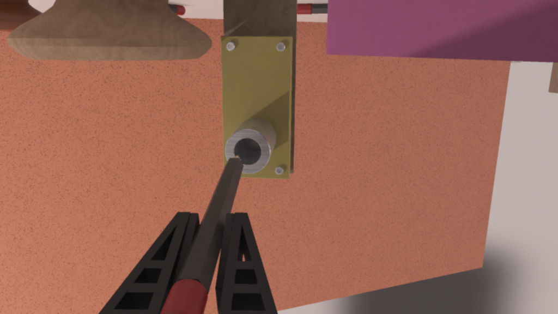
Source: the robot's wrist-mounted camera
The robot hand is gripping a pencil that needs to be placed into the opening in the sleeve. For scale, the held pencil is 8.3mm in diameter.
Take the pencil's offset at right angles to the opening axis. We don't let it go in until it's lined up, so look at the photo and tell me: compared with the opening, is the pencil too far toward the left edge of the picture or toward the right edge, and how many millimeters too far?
Toward the left edge, 3.8 mm

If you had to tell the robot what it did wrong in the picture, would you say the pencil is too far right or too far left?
I'd say it's too far left.

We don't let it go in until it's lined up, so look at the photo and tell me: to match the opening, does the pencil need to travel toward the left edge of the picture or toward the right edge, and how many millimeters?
Toward the right edge, 3.8 mm

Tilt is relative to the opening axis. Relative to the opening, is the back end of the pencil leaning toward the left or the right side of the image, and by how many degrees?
Toward the right side, 5 degrees
